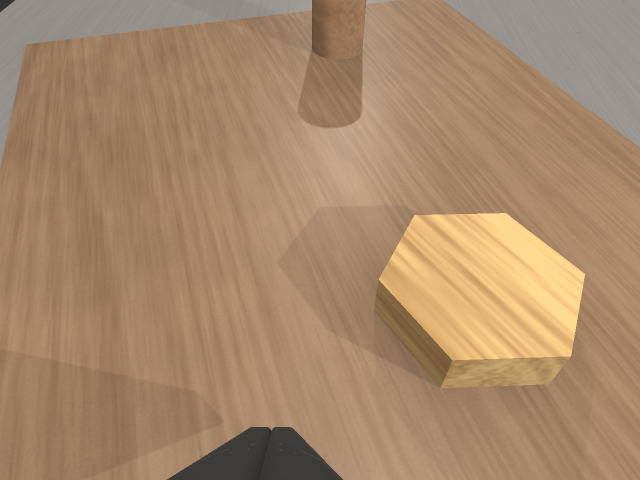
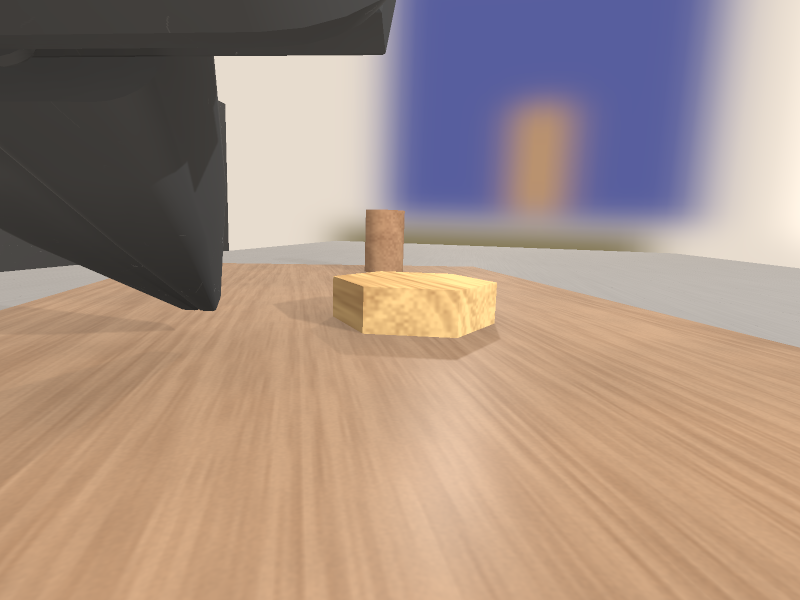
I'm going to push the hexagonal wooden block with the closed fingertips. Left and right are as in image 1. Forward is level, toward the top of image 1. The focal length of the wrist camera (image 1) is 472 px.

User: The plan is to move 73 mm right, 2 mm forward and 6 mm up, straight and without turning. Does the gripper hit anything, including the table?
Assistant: No
